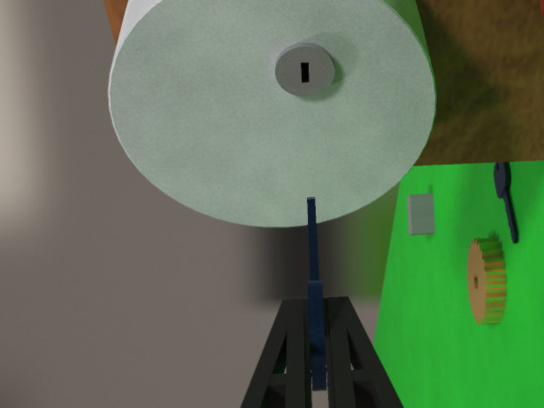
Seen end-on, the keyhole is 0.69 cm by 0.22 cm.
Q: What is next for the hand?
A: It's lined up and straight, so guide it straight in.
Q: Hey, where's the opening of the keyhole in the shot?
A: [305, 72]
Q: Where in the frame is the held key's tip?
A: [311, 199]
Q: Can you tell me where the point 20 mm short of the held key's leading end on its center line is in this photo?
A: [314, 264]
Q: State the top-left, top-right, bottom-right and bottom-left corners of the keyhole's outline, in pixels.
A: [300, 62], [308, 62], [309, 82], [301, 82]
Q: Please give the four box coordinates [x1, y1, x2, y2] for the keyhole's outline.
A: [300, 62, 309, 82]
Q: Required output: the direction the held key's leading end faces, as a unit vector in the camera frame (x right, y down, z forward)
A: [-0.05, -0.77, 0.64]
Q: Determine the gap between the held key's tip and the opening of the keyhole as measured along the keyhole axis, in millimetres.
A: 51
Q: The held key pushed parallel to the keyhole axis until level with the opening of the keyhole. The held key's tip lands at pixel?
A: [305, 72]
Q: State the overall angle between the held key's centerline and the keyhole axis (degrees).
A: 0
